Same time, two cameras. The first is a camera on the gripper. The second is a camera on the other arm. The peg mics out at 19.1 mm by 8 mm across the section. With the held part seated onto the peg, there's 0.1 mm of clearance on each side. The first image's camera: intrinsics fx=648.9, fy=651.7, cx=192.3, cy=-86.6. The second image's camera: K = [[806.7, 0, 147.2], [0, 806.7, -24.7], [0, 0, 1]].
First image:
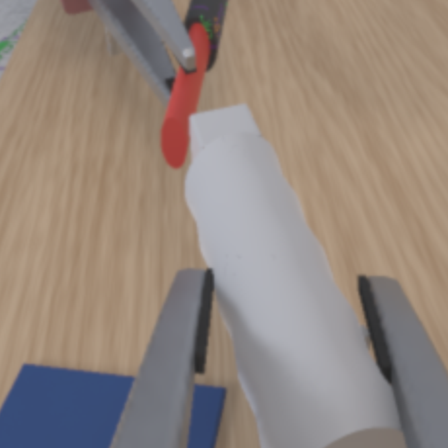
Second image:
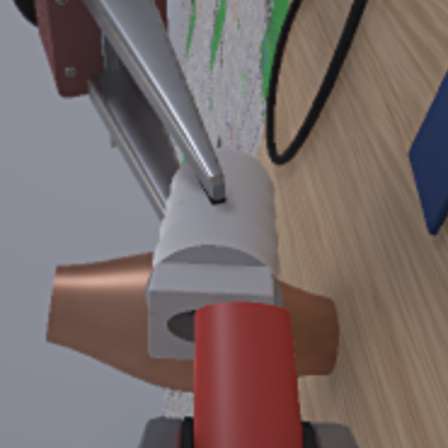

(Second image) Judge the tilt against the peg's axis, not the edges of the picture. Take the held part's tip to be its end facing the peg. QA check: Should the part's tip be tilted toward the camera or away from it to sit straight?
The tip should be tilted 22° away from the camera.
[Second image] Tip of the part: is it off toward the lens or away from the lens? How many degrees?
Toward the lens, 22°
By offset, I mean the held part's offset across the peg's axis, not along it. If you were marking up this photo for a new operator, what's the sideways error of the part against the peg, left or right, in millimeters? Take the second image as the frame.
Left, 7 mm
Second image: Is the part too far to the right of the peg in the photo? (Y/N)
N
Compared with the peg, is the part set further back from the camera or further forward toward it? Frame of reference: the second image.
Further back
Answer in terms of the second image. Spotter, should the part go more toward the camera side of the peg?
Yes
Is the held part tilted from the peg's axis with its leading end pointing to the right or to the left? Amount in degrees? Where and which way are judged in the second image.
2 degrees left
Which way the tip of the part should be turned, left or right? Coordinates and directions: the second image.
It should be turned to the right.
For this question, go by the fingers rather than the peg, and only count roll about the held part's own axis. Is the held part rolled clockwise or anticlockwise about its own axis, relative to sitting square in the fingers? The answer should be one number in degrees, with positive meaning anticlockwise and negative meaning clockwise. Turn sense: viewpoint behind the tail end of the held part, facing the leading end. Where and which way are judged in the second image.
0
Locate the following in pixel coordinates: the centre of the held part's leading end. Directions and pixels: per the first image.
(219, 147)
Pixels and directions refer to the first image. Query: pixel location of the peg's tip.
(173, 143)
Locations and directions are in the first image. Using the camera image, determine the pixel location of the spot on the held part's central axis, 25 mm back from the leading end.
(247, 219)
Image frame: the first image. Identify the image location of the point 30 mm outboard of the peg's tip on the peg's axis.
(152, 225)
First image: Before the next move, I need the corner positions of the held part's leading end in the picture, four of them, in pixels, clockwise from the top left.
(188, 114), (247, 102), (248, 178), (193, 190)
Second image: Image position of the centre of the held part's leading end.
(210, 327)
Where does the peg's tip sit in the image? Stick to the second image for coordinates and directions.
(242, 314)
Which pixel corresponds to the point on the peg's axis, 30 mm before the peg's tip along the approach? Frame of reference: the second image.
(237, 202)
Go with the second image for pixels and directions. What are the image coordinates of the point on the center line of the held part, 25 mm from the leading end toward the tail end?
(215, 270)
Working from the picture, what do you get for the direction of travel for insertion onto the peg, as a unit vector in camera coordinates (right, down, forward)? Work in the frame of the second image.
[-0.06, 0.51, -0.86]
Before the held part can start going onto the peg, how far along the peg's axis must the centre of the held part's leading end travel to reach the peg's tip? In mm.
8 mm
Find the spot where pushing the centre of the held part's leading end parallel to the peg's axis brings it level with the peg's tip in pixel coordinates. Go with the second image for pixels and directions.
(210, 360)
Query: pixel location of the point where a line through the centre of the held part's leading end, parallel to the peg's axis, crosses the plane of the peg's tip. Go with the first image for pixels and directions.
(222, 128)
